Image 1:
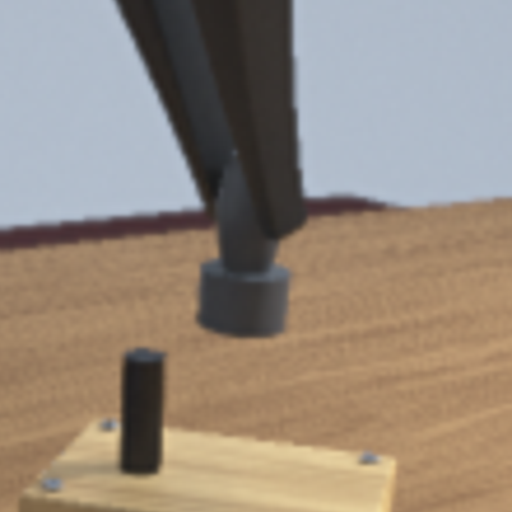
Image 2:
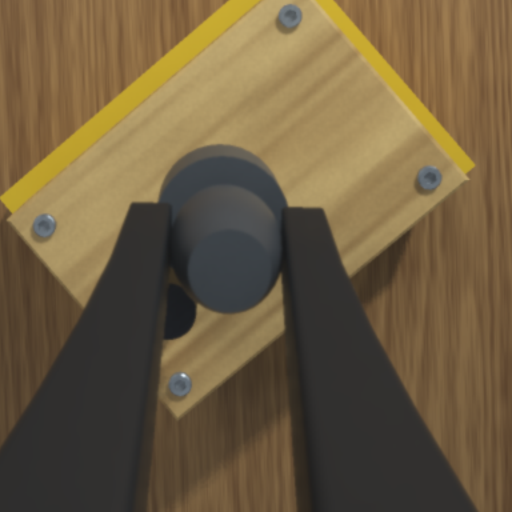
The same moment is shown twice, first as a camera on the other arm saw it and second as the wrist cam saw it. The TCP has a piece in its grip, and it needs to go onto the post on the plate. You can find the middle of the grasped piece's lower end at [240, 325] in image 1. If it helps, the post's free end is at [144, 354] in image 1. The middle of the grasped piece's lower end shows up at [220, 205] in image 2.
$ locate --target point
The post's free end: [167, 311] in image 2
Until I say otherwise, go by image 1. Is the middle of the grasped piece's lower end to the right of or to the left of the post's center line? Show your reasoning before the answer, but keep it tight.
Leading end at [240, 325], post at [144, 354]
Gap along the axis ≈ 6.3 mm
Pushed straight on, it lands at [239, 353]
Its miss has a component of 94.4 px right
Scale that way ≈ 4.66 px/mm
Offset = 94.4 / 4.66 = 20.3 mm
Answer: Right
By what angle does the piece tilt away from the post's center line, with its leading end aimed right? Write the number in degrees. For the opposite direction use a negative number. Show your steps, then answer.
Leading end at [240, 325]
20 mm back along its center line: [249, 233]
If it were straight, that would be at [246, 232]
The difference has a component of 2.9 px right
At about 4.78 px/mm, that's 2.9 / 4.78 = 0.6 mm
Its back end leans asin(0.6 / 20) = 2° that way, so its leading end points left
Answer: -2
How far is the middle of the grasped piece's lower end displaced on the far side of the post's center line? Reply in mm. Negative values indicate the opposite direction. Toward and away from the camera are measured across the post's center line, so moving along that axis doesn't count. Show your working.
Image 1: leading end at [240, 325], post at [144, 354]
Image 2: leading end at [220, 205], post at [167, 311]
Let g be the gap along the axis, d the offset away from image 1's camera, and s the offset to the right in image 1
s ≈ 20.2 mm
In image 1 it looks 7.0 mm out along the axis: 0.96 g + 0.28 d - 0.01 s = 7.0
In image 2 it looks 4.9 mm across the axis (right is positive): -0.9 d + 0.43 s = 4.9
Solving: g = 6.3 mm, d = 4.2 mm
Answer: 4.2
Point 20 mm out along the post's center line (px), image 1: [148, 262]
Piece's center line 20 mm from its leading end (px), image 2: [224, 236]
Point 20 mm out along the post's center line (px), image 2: [158, 358]
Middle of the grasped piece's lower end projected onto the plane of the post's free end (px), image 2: [220, 197]
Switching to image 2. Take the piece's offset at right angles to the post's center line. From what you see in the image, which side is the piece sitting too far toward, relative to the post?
The right
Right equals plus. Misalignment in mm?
6.1 mm
